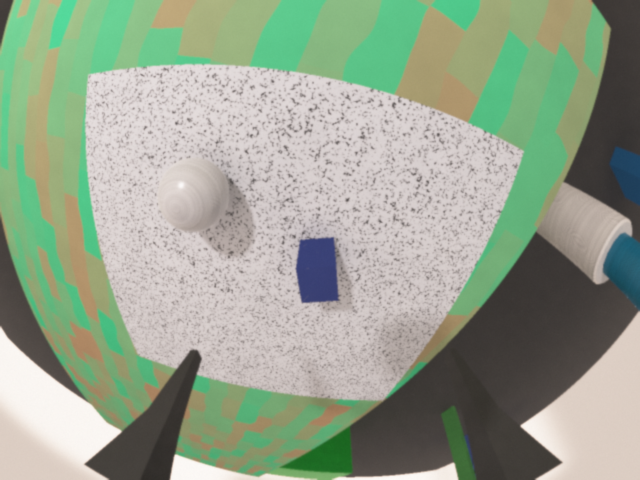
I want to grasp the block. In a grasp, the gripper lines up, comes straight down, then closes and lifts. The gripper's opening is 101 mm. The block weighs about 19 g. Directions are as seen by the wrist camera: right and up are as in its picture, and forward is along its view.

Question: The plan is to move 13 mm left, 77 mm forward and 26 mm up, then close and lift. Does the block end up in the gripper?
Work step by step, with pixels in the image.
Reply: Open fingertips: (228, 270) and (378, 270)
Their height above the table: 16 mm
Way in: clear.
The fingers overlap it by 19 mm from their tips.
Width at the pads: 22 mm
Once gripped, the pads press on it head-on.
Weight: about 19 g
Center of mass: (318, 268), 3 mm horizontally from the middle of where it's gripped
The pads can hold that.
Answer: Yes
